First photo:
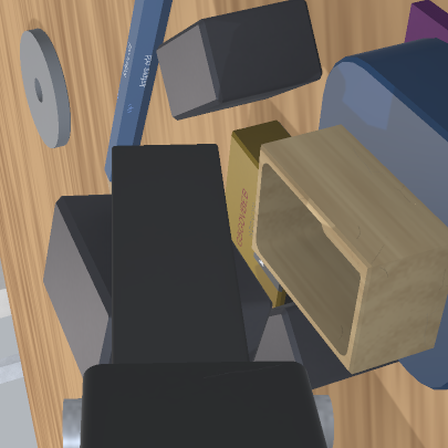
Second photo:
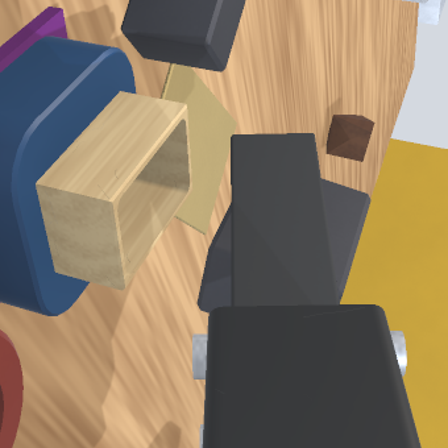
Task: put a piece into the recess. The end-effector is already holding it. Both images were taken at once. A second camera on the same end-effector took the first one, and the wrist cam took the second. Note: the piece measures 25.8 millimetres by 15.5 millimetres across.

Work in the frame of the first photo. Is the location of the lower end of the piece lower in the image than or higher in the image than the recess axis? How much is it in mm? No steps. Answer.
Lower, 0.9 mm
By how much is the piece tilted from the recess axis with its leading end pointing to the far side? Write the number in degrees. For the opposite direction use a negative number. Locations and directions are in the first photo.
5
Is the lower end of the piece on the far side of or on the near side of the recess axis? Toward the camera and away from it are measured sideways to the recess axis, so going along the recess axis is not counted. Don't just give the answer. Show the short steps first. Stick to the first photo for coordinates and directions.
The first photo: leading end at [224, 286], recess at [303, 257]
The second photo: leading end at [225, 230], recess at [157, 195]
Let g be the gap along the axis, d the offset away from the first photo's camera, and s the offset downward in the first photo
s ≈ 0.9 mm
In the first photo it looks 11.4 mm out along the axis: 0.9 g + 0.43 d = 11.4
In the second photo it looks 3.2 mm across the axis (down is positive): -1.0 d - 0.06 s = 3.2
Solving: g = 14.2 mm, d = -3.3 mm
=> Near side
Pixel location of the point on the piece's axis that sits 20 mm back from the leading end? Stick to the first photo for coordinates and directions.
[86, 296]
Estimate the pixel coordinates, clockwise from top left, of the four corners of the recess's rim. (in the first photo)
[263, 158], [362, 269], [345, 361], [255, 246]
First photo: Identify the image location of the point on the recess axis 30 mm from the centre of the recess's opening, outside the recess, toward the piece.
[109, 312]
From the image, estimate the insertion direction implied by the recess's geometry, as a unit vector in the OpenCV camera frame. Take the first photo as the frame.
[0.93, -0.26, 0.25]
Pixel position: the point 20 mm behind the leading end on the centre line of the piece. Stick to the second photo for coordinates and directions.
[336, 268]
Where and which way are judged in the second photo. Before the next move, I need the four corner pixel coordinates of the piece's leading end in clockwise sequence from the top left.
[252, 159], [238, 215], [196, 304], [208, 247]
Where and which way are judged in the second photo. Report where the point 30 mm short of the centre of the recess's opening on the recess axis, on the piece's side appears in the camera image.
[319, 233]
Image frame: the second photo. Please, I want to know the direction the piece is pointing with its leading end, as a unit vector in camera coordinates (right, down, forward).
[-0.94, -0.33, 0.11]
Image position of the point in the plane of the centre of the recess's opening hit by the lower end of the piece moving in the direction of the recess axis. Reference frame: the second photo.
[150, 212]
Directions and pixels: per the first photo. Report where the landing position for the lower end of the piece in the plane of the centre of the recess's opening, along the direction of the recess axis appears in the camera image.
[314, 260]
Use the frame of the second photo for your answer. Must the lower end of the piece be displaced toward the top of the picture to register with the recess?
Yes
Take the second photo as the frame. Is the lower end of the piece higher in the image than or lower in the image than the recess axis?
Lower
